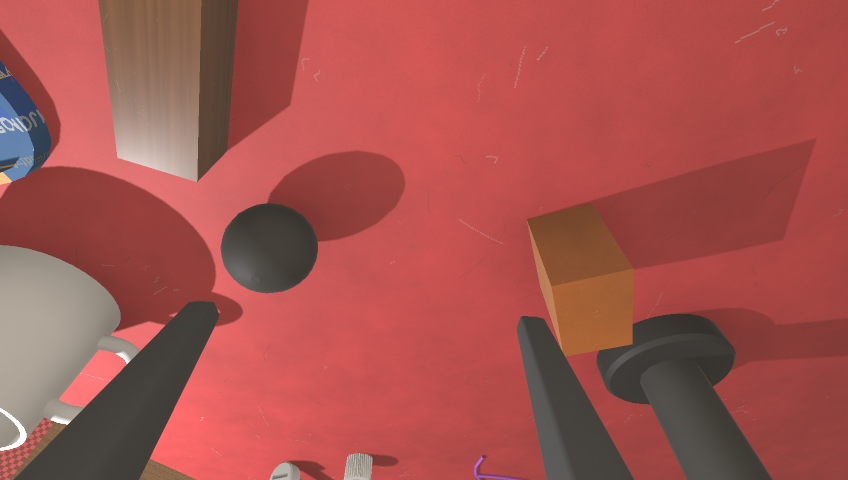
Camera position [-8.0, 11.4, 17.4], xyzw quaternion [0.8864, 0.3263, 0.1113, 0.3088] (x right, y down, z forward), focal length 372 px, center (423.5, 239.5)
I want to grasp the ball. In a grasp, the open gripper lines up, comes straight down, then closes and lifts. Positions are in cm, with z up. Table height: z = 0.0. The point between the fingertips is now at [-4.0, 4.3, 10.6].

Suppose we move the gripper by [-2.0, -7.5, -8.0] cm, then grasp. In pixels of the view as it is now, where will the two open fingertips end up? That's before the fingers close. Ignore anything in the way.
[191, 247] and [352, 255]

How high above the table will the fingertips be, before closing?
2.6 cm

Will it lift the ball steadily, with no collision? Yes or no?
Yes
